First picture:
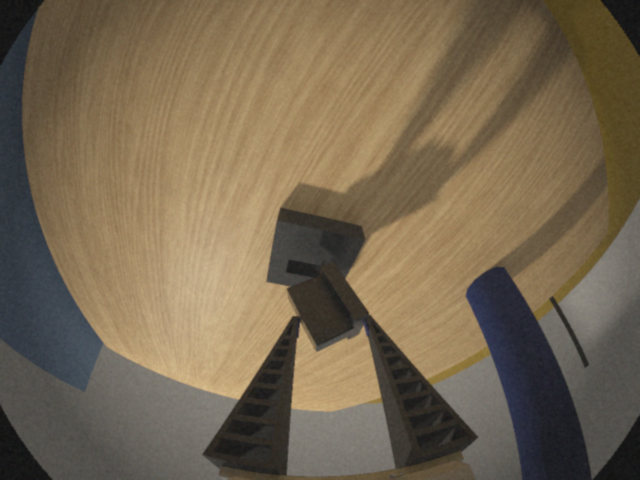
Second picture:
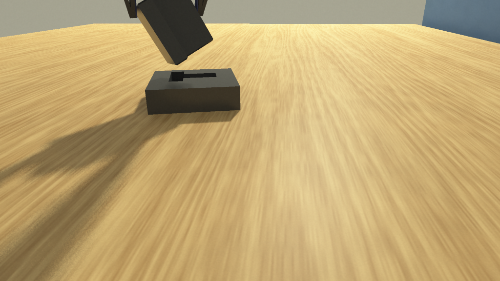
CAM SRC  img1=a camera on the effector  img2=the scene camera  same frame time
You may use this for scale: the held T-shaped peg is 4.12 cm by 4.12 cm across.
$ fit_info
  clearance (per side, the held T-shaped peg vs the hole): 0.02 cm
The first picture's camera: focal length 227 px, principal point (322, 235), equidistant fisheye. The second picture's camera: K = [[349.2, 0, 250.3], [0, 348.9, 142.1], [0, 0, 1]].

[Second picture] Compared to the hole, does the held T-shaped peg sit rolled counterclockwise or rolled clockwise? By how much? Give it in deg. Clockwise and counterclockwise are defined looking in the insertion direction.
counterclockwise, 15.5°
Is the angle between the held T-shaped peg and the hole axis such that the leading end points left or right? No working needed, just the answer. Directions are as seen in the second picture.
right
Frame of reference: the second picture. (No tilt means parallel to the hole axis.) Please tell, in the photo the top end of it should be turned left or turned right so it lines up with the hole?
right
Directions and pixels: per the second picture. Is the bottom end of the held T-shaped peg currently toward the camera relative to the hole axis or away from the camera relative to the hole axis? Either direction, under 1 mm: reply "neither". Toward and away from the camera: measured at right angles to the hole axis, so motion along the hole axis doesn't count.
toward
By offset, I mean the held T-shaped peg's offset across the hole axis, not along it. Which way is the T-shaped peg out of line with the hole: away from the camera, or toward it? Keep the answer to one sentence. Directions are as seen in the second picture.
It is out of line toward the camera.
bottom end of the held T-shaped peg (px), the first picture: (309, 284)
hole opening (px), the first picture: (309, 270)
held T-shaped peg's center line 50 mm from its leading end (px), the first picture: (339, 333)
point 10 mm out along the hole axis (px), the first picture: (308, 278)
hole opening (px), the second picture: (193, 75)
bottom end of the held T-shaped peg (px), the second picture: (191, 52)
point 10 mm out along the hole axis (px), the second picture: (192, 64)
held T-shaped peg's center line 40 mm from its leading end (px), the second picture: (165, 9)
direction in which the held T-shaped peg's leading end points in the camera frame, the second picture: [0.47, 0.78, 0.40]
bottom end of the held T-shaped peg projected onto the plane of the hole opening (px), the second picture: (193, 76)
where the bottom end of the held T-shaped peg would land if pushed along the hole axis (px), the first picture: (310, 266)
